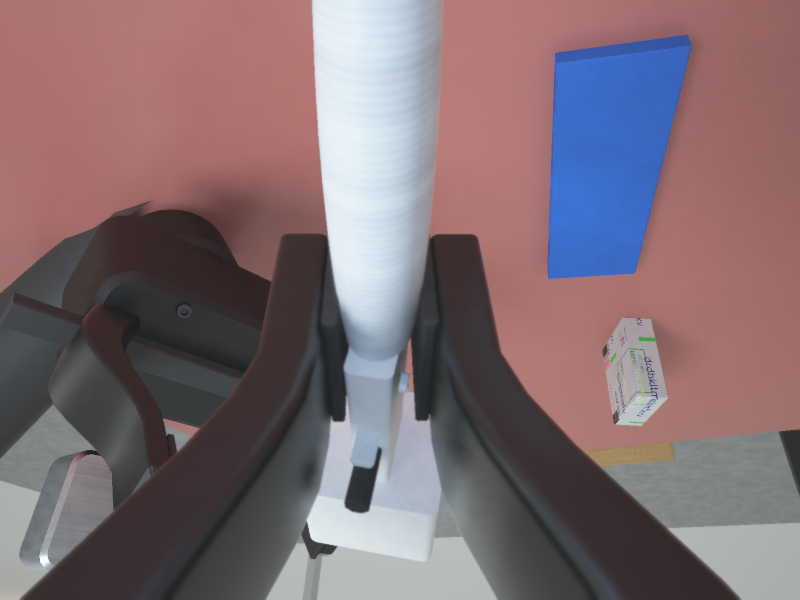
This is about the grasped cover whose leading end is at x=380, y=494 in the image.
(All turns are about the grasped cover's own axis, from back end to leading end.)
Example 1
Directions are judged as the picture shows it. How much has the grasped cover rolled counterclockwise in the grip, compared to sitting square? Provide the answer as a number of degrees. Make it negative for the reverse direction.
-11
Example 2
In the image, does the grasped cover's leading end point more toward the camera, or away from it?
Away
